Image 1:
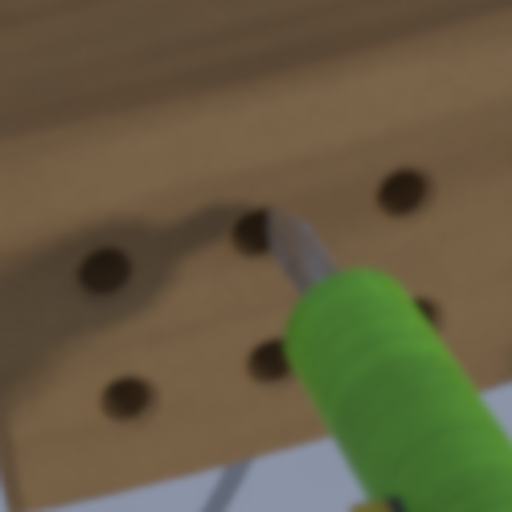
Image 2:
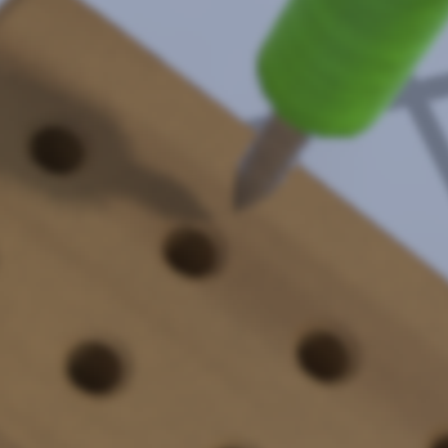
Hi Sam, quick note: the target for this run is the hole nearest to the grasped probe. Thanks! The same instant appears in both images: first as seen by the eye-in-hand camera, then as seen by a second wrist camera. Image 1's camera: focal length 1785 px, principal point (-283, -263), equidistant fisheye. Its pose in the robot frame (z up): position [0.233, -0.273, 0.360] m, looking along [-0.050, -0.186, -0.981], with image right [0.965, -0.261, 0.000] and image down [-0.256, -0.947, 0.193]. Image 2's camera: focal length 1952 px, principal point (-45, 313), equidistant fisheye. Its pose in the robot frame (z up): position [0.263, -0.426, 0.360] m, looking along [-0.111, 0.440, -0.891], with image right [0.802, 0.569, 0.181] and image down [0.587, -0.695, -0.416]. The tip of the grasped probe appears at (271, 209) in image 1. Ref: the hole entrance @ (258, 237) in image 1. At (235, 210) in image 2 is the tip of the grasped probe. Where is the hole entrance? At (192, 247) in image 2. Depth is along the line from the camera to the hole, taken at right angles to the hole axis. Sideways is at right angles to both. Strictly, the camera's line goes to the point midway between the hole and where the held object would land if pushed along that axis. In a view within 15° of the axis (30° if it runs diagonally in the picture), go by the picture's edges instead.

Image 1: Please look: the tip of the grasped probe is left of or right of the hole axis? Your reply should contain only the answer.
Right
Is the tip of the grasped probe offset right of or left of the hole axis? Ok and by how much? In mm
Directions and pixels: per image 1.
Right, 2.1 mm
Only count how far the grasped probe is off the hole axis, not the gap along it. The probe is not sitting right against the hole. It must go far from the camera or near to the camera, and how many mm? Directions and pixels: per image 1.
Far from the camera, by 2.9 mm.
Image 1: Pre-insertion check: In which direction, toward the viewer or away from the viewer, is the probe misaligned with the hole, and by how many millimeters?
Toward the viewer, 2.9 mm
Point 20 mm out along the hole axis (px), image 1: (333, 361)
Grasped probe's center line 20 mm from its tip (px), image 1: (351, 333)
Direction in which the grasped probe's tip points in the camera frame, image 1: [0.00, -0.19, 0.98]
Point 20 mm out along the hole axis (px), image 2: (277, 114)
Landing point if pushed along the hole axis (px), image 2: (226, 224)
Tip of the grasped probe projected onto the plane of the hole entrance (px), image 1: (263, 197)
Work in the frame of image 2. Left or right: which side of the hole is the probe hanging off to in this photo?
right
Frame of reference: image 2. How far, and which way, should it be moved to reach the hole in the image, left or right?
1.2 mm left
